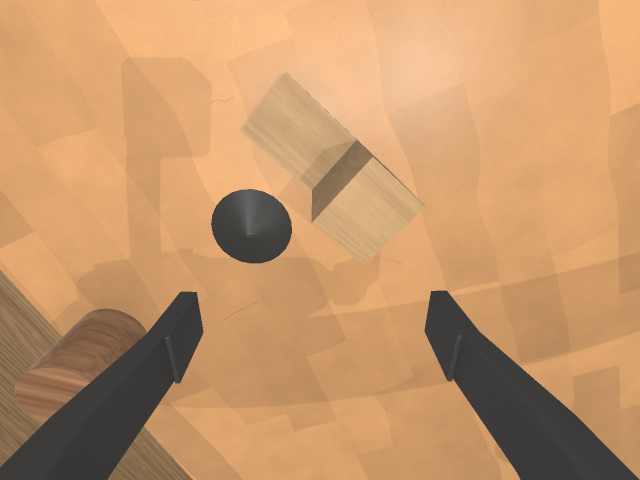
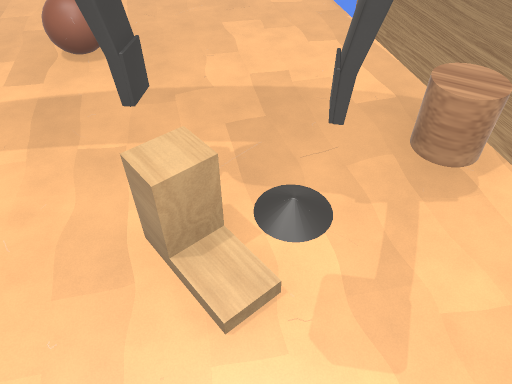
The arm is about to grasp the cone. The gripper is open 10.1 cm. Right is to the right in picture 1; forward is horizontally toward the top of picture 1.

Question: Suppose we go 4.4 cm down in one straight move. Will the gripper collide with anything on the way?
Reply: No
